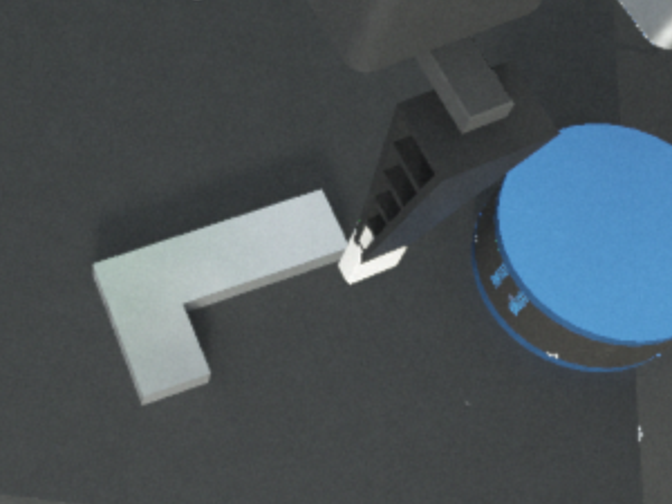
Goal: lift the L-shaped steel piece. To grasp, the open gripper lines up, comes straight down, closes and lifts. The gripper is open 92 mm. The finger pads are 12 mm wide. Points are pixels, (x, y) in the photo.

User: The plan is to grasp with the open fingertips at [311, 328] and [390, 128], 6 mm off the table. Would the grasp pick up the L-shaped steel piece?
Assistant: No
